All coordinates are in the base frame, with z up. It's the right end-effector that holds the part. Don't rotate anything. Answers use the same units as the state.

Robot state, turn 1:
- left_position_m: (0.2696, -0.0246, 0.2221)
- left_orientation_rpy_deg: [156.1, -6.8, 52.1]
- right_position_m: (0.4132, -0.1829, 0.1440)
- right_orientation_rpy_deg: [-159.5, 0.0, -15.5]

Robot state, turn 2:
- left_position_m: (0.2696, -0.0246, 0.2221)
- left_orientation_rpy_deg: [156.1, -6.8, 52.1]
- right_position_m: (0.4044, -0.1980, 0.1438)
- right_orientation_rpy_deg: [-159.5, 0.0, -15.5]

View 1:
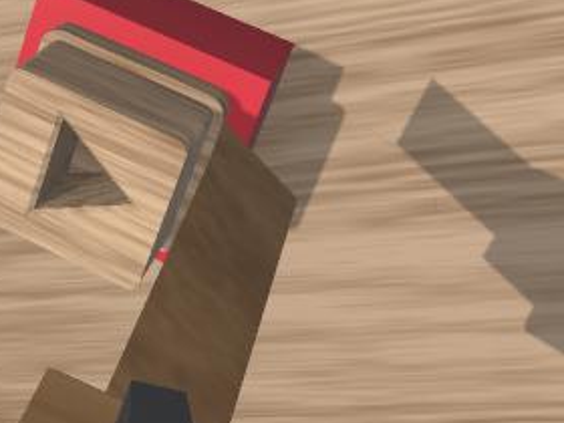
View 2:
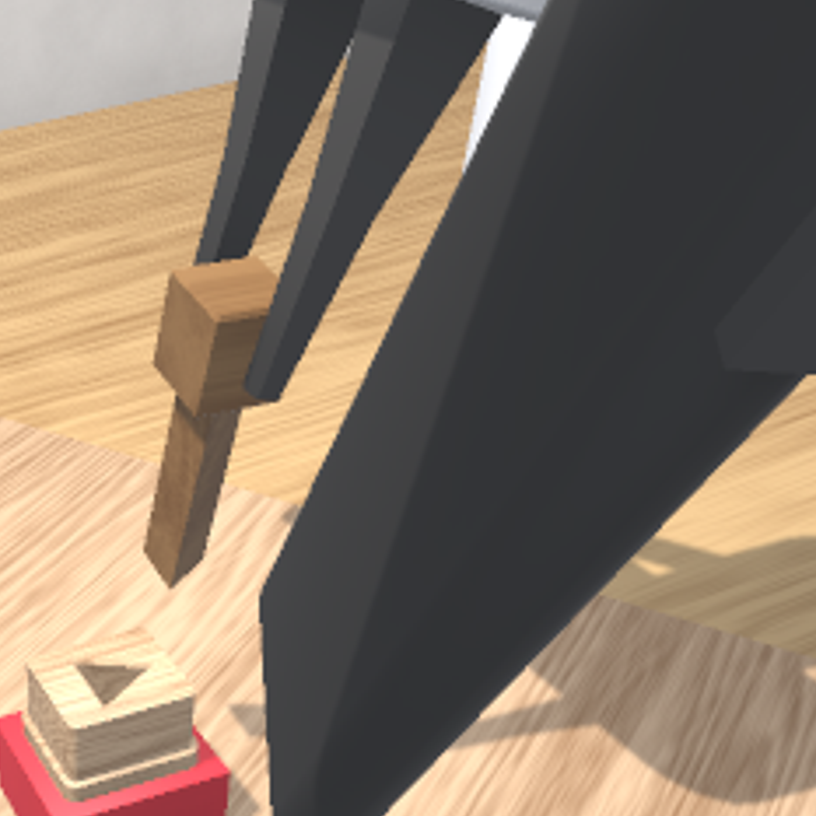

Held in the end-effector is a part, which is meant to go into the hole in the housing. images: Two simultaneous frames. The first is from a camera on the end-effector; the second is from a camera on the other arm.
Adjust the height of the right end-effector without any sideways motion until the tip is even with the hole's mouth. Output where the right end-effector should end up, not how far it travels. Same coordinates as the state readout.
(0.4044, -0.1980, 0.1315)
